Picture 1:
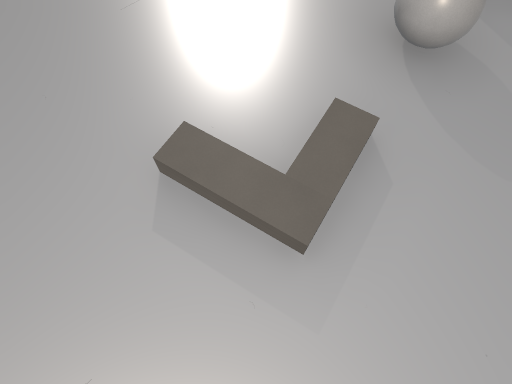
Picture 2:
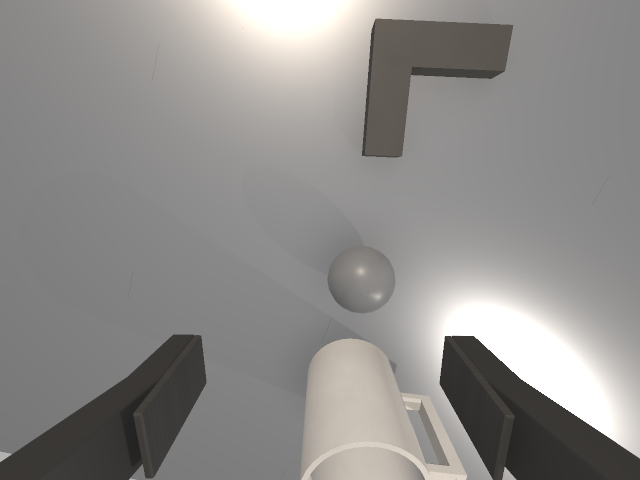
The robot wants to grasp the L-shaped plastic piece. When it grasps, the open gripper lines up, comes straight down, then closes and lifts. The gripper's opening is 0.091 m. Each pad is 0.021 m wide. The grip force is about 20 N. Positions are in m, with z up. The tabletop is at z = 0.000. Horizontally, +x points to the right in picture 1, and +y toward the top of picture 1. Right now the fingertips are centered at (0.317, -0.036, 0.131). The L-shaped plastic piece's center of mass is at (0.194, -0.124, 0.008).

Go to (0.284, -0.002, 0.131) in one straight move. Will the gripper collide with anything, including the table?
No.
